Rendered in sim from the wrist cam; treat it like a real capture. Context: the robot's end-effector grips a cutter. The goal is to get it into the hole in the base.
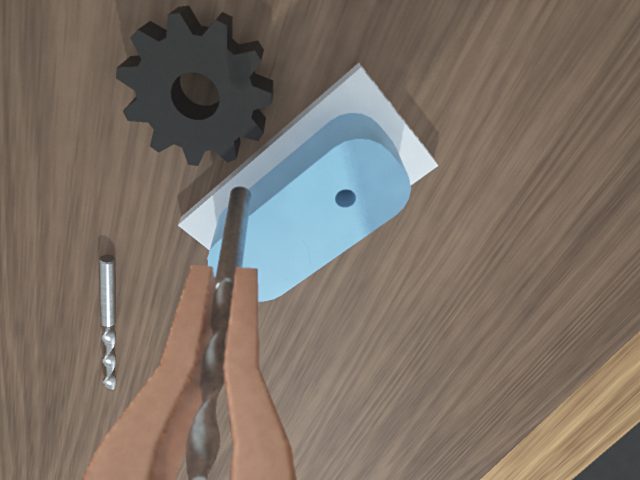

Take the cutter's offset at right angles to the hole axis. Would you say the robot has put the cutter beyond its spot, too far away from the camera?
No
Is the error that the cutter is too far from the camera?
No
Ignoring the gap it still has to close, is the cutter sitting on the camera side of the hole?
Yes
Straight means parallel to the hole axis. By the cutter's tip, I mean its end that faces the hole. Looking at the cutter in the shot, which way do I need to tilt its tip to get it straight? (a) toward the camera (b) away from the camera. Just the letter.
b
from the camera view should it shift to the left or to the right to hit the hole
to the right
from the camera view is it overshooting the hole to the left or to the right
to the left
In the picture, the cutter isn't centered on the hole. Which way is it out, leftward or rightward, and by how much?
Leftward, 31 mm
